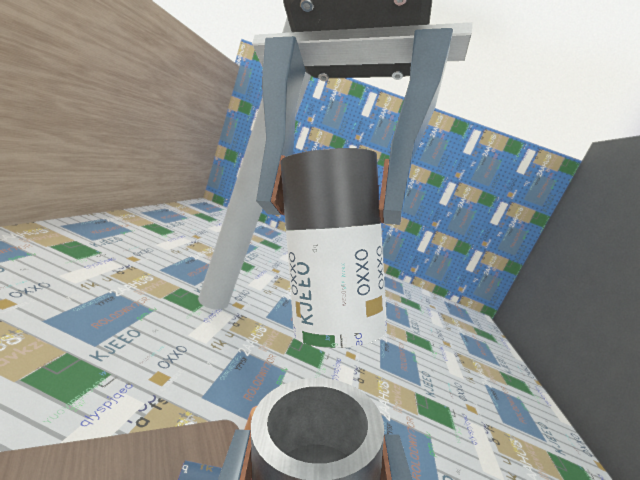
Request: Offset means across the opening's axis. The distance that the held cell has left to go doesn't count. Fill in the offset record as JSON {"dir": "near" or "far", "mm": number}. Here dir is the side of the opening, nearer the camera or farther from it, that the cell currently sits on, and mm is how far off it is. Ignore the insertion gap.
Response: {"dir": "far", "mm": 13.5}
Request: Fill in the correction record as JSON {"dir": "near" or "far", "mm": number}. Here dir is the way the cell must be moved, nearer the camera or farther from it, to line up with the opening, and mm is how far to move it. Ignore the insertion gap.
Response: {"dir": "near", "mm": 13.5}
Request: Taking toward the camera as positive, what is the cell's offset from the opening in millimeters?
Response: -13.5 mm
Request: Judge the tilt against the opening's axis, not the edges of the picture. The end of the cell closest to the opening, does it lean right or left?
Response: It leans right.
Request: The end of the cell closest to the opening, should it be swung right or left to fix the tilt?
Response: It should be swung left.
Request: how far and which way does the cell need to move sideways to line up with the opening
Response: 6.7 mm left
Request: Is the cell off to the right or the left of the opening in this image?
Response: The right
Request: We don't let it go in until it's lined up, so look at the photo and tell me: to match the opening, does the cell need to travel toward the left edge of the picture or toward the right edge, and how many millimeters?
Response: Toward the left edge, 6.7 mm
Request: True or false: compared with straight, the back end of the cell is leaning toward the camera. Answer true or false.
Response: false
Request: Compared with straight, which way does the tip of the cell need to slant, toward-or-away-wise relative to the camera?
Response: Away from the camera
